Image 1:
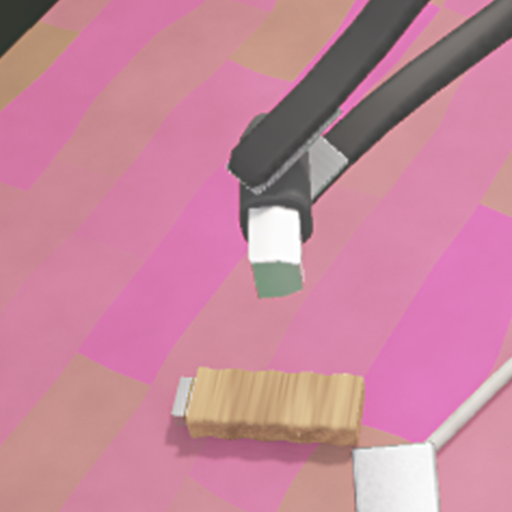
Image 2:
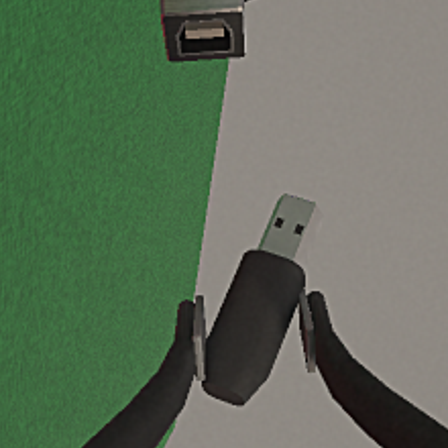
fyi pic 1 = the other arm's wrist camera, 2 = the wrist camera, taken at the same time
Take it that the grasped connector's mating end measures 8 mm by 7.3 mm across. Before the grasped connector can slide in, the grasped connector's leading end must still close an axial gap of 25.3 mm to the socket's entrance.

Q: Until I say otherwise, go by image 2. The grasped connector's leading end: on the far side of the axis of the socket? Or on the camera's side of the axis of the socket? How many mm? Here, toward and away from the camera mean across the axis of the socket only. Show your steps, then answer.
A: Image 2: tip at (300, 207), socket at (204, 37)
Image 1: tip at (278, 279), socket at (393, 453)
Let g be the gap along the axis, d the offset away from image 2's camera, and s the offset to the right in image 2
s ≈ 13.9 mm
In image 2 it looks 29.2 mm out along the axis: 0.79 g + 0.61 d - 0.03 s = 29.2
In image 1 it looks -15.4 mm across the axis (right is positive): -1.0 d + 0.02 s = -15.4
Solving: g = 25.4 mm, d = 15.7 mm
=> far side, 15.7 mm
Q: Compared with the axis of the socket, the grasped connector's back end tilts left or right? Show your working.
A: Tip at (300, 207)
30 mm back along its center line: (235, 363)
If it were straight, that would be at (316, 373)
The difference has a component of 79.5 px left
At about 6.28 px/mm, that's 79.5 / 6.28 = 12.7 mm
Its back end leans asin(12.7 / 30) = 25° that way, so its tip points right
=> left
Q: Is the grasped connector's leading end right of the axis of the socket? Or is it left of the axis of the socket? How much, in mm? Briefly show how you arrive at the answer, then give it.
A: Tip at (300, 207), socket at (204, 37)
Gap along the axis ≈ 25.3 mm
Pushed straight in, it lands at (289, 85)
Its miss has a component of 80.1 px right
Scale that way ≈ 5.74 px/mm
Offset = 80.1 / 5.74 = 14.0 mm
=> right, 14.0 mm
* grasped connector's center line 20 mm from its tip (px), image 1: (275, 191)
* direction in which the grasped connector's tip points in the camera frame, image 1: [0.08, 0.82, -0.57]
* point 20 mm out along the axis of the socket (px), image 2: (210, 138)
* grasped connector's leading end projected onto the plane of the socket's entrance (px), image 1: (288, 442)
